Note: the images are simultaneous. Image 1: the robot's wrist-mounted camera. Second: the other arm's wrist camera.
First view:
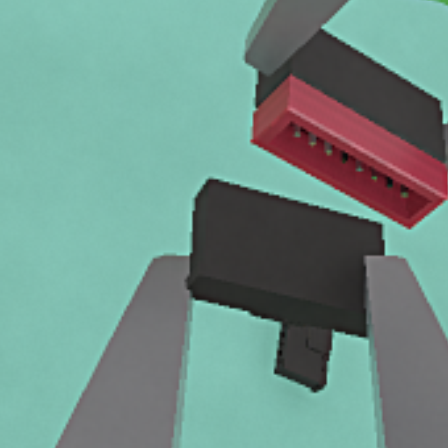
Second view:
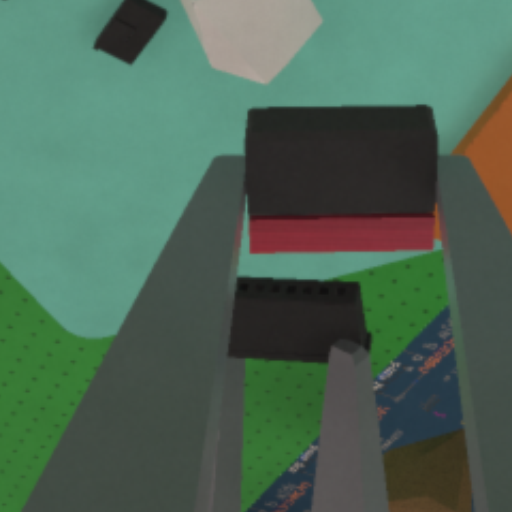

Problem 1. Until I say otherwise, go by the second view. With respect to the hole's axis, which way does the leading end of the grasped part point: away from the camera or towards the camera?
towards

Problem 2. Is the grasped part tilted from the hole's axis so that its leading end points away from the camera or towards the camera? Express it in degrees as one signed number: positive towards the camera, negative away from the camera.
5.0

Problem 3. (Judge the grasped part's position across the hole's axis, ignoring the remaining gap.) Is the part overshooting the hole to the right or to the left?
left

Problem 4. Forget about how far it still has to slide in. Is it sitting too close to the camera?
No

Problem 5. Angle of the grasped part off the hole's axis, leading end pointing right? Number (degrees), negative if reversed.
-6.9

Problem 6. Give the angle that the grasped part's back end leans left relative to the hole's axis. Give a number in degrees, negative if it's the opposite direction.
-6.9

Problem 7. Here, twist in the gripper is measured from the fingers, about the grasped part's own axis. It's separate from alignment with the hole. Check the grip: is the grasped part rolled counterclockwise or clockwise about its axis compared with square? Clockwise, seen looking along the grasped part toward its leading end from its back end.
clockwise

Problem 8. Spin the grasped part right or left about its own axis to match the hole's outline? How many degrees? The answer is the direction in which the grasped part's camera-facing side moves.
11.3 degrees right

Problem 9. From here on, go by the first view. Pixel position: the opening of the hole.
(351, 172)

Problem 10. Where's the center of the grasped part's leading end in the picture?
(289, 209)

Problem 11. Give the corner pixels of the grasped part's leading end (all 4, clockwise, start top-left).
(208, 175), (382, 221), (365, 240), (193, 196)

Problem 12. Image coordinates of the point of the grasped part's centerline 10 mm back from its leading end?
(289, 270)

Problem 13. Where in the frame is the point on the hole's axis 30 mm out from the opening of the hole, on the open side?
(352, 334)

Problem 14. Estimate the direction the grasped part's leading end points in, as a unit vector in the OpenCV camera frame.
[0.00, -0.74, 0.67]

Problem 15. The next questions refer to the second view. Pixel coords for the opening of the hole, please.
(341, 235)

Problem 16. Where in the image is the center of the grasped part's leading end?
(283, 289)

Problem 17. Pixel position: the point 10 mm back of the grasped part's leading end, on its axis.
(291, 326)

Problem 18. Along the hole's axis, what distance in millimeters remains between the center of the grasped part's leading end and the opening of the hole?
13 mm

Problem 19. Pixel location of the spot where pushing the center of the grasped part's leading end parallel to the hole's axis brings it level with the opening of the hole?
(281, 232)

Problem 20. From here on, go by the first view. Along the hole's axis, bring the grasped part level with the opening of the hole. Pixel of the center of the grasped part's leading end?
(293, 146)

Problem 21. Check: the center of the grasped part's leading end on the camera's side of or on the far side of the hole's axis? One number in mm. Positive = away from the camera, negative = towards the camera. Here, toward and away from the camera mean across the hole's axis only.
-5

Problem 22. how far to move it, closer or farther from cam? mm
farther, 5 mm

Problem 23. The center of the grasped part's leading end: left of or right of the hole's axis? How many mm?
9 mm left
